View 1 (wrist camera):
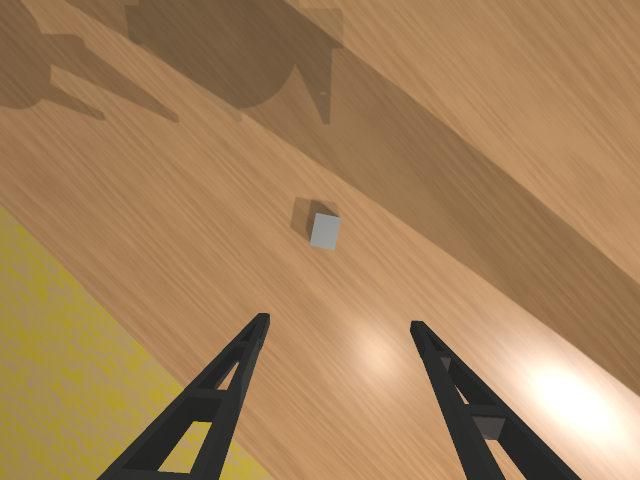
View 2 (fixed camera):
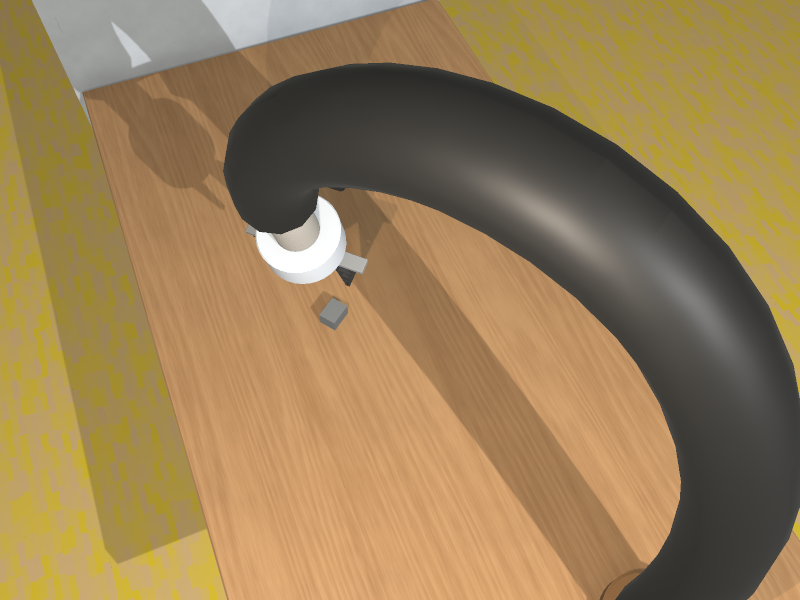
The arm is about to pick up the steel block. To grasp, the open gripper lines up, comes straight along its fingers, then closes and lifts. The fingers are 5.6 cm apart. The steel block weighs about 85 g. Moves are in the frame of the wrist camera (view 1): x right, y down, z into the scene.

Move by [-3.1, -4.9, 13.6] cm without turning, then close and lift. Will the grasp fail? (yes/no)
yes

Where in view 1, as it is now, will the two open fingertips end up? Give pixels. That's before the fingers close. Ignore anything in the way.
[263, 221] and [324, 223]

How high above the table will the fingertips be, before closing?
0.4 cm

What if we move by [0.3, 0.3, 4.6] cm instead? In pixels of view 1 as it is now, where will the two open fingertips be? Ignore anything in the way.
[289, 300] and [387, 304]

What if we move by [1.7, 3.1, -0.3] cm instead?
[312, 400] and [458, 409]

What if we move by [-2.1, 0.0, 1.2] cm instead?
[227, 310] and [352, 316]
